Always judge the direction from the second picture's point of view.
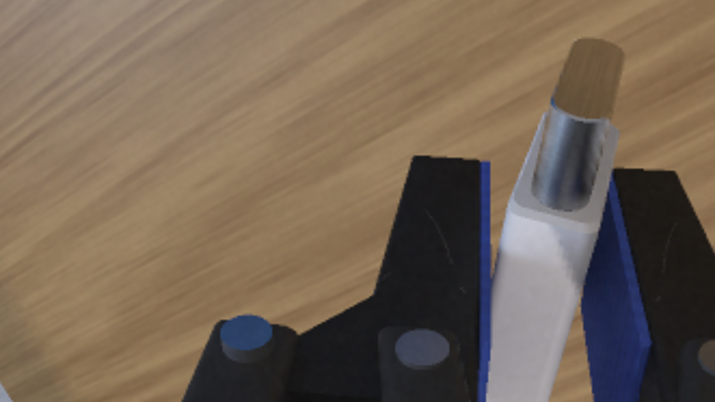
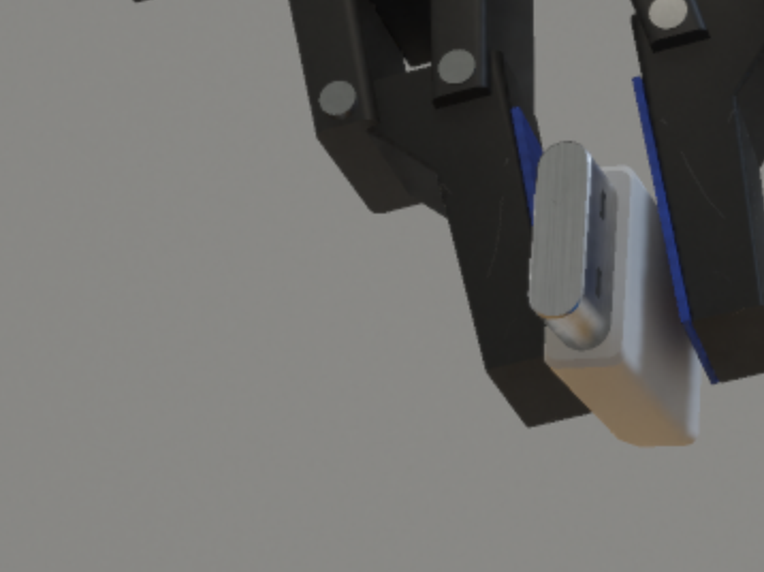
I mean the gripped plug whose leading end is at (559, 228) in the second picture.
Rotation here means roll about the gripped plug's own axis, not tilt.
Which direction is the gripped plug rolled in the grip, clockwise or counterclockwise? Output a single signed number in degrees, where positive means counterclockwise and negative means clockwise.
-13
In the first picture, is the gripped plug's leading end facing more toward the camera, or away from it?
toward
